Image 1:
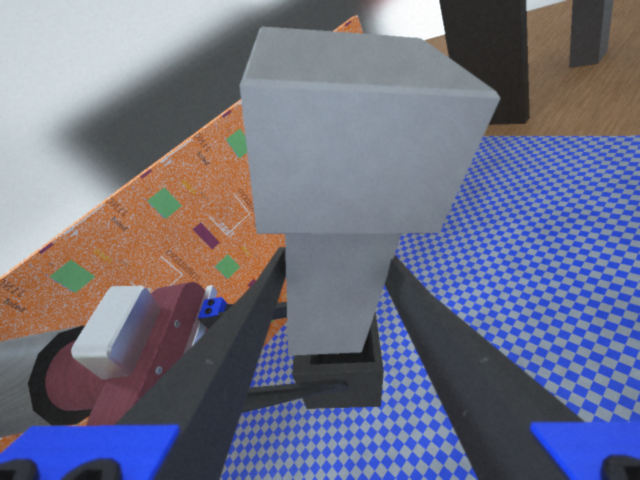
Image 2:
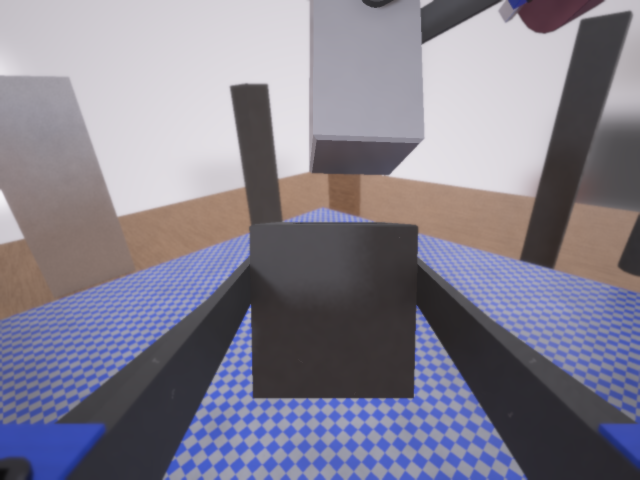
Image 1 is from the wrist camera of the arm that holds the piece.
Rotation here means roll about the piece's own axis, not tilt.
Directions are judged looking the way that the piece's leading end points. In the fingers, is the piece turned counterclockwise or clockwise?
Counterclockwise

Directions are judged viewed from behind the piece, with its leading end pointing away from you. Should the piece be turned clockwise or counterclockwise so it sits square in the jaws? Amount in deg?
4° clockwise

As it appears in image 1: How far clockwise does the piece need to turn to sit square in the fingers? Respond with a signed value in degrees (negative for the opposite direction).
4
